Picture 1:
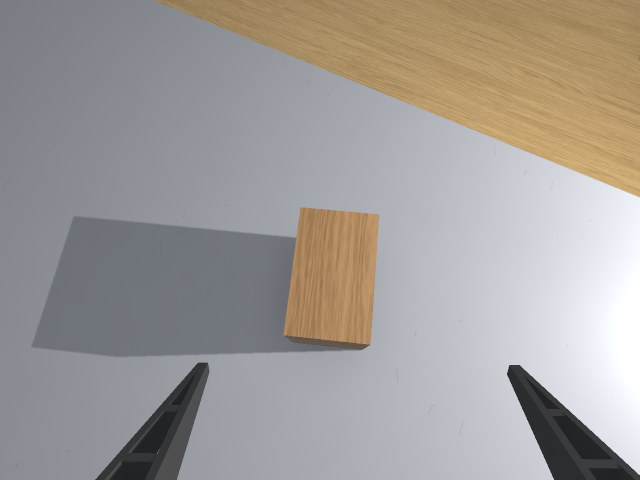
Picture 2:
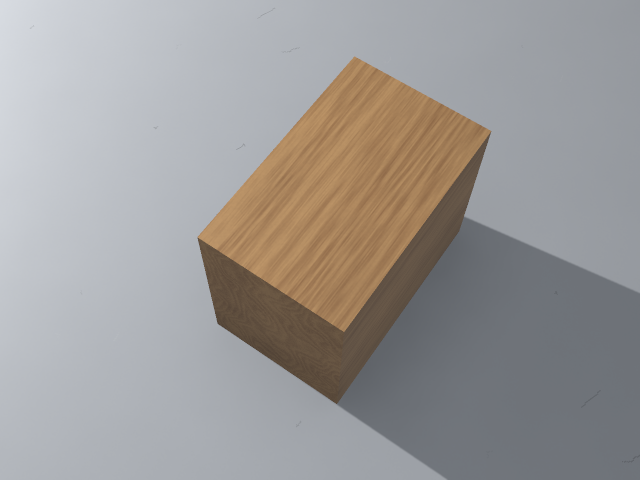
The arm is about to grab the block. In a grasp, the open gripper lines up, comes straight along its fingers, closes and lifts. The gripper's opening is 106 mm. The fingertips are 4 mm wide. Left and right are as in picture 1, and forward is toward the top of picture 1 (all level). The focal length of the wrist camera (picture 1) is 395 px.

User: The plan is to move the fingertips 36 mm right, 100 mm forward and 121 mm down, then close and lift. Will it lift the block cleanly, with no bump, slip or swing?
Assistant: No.
